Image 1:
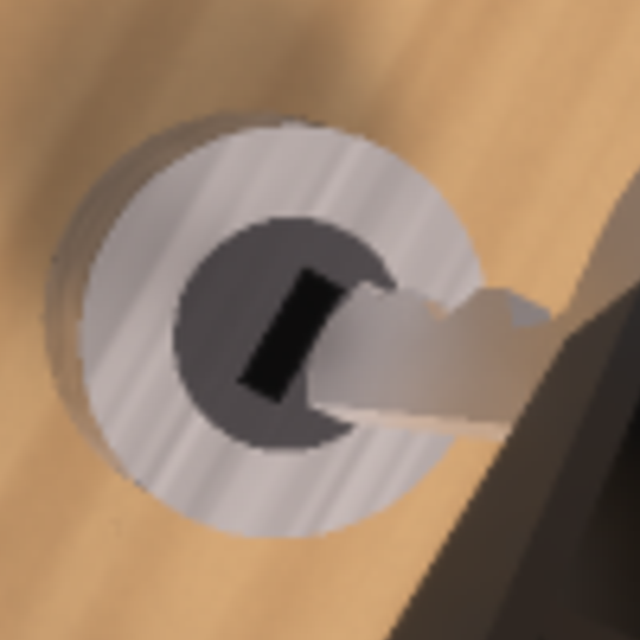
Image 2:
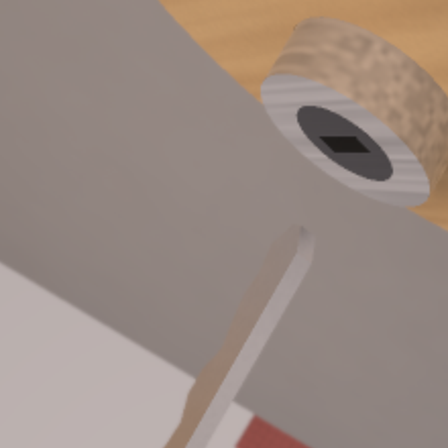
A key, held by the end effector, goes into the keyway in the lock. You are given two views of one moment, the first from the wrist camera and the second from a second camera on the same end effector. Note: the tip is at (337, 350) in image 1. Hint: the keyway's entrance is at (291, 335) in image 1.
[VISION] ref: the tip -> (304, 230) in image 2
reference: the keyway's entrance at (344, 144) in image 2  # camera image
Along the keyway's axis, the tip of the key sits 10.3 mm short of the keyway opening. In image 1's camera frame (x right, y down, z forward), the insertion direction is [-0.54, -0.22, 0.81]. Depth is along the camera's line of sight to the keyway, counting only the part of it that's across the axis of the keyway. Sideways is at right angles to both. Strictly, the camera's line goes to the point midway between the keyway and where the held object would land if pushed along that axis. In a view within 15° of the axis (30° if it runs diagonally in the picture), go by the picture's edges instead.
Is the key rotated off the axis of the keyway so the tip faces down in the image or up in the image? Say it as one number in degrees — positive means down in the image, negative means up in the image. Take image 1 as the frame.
7
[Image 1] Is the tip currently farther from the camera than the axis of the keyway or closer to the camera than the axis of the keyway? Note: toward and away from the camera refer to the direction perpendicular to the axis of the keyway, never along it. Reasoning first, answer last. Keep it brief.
Image 1: tip at (337, 350), keyway at (291, 335)
Image 2: tip at (304, 230), keyway at (344, 144)
Let g be the gap along the axis, d the offset away from image 1's camera, and s the offset downward in image 1
s ≈ -0.3 mm
In image 1 it looks 2.4 mm out along the axis: 0.36 g + 0.93 d = 2.4
In image 2 it looks 10.0 mm out along the axis: 0.94 g - 0.15 d - 0.31 s = 10.0
Solving: g = 10.3 mm, d = -1.4 mm
Answer: Closer
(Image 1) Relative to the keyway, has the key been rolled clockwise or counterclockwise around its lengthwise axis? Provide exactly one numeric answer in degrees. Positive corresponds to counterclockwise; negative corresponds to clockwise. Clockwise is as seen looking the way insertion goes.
3
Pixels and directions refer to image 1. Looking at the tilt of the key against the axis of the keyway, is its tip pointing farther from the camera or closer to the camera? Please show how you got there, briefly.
If it were straight, the key would be seen about 22° from end-on
It's seen about 18° from end-on
Its back end leans 22 - 18 = 4° closer to the camera, so its tip points farther from the camera
Answer: Farther
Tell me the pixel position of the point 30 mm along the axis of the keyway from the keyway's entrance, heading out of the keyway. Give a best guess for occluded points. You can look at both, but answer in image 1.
(505, 438)
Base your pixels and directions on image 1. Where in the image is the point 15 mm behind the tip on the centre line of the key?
(438, 356)
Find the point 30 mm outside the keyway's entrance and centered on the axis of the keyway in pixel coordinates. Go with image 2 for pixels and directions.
(208, 370)
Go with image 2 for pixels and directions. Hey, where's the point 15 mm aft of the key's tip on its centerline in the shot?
(238, 345)
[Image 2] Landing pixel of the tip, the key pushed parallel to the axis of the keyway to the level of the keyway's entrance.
(351, 152)
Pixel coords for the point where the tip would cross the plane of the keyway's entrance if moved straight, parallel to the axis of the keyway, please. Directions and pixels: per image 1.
(271, 318)
